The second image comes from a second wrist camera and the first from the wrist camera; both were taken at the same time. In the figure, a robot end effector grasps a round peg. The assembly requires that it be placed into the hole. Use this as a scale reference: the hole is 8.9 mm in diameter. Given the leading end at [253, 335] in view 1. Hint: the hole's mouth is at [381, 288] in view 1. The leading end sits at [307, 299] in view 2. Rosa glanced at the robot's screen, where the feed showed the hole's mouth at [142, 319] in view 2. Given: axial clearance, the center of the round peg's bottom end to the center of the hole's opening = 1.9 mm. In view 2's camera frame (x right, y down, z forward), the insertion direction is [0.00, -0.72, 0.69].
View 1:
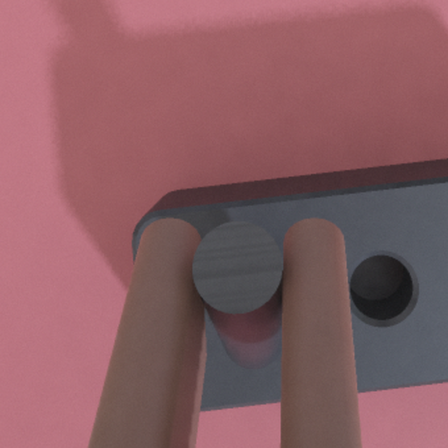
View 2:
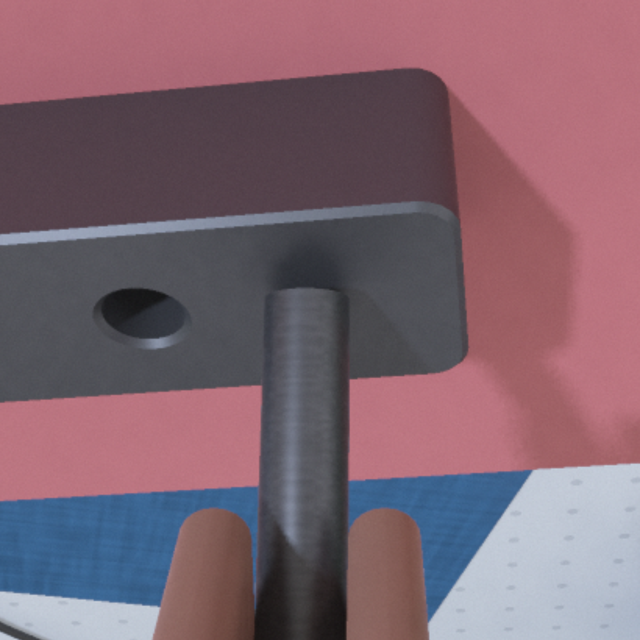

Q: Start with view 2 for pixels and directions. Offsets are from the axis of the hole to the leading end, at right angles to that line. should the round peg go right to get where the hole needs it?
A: no

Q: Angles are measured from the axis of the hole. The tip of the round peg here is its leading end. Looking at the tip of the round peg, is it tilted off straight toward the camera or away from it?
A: Toward

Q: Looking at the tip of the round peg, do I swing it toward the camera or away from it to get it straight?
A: Away

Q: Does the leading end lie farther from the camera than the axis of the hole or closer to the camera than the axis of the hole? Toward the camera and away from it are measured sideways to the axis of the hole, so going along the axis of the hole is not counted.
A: closer

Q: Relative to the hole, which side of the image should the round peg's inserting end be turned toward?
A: Right

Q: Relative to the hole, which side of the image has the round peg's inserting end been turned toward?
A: Left
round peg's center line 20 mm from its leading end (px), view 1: [247, 309]
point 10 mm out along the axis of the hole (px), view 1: [389, 308]
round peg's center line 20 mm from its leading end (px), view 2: [303, 503]
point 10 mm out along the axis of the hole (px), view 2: [128, 398]
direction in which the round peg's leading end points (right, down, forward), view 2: [0.00, -0.94, 0.33]
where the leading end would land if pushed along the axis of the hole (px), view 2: [307, 284]
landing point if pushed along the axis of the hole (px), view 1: [254, 331]

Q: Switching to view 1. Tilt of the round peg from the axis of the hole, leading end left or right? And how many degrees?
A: 0°
